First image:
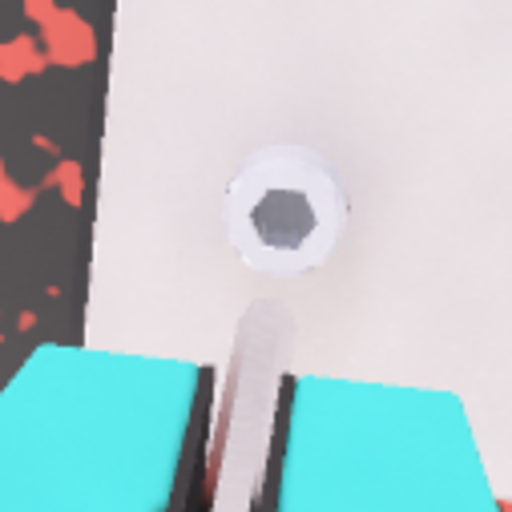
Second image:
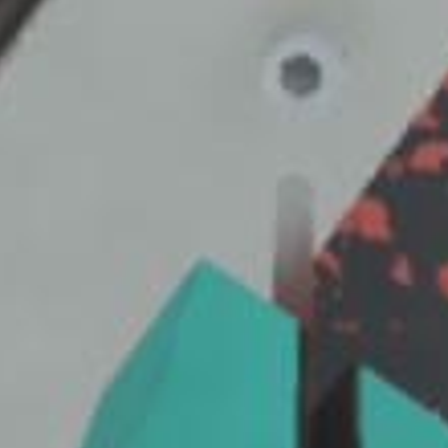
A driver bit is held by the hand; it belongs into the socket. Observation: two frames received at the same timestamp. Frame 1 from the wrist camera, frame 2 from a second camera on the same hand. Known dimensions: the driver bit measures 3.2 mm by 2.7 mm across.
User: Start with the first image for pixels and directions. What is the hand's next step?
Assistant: It's lined up and straight, so guide it straight in.
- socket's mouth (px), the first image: (283, 219)
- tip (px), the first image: (267, 323)
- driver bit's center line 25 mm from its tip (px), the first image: (238, 481)
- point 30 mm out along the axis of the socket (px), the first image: (253, 374)
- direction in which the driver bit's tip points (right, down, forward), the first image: [0.06, -0.24, 0.97]
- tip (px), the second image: (295, 191)
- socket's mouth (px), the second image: (300, 76)
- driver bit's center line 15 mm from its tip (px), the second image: (291, 296)
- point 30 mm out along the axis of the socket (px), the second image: (295, 254)
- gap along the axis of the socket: 21.0 mm
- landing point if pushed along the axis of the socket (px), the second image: (298, 74)
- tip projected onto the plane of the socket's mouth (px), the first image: (286, 220)
